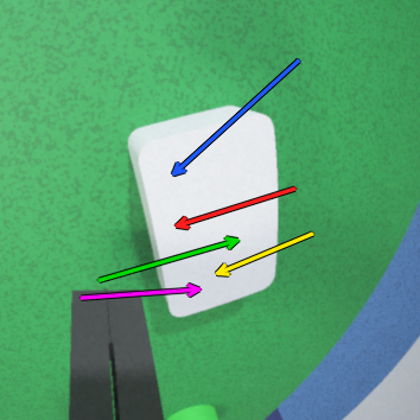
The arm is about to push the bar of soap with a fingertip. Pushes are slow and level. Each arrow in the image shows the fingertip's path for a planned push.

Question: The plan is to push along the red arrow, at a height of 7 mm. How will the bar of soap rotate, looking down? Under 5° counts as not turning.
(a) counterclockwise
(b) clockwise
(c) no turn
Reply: b
